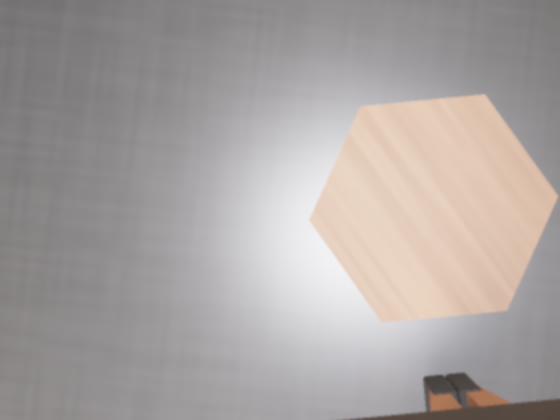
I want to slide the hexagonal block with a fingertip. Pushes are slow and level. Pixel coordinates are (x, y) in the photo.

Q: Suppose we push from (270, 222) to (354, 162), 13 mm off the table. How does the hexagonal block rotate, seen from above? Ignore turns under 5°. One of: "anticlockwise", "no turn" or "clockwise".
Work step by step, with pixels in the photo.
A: In the photo, it goes mostly right.
The center of mass is at (430, 209).
The push's line passes above the center of mass.
Pushing right, above the center of mass, turns it clockwise.
Answer: clockwise
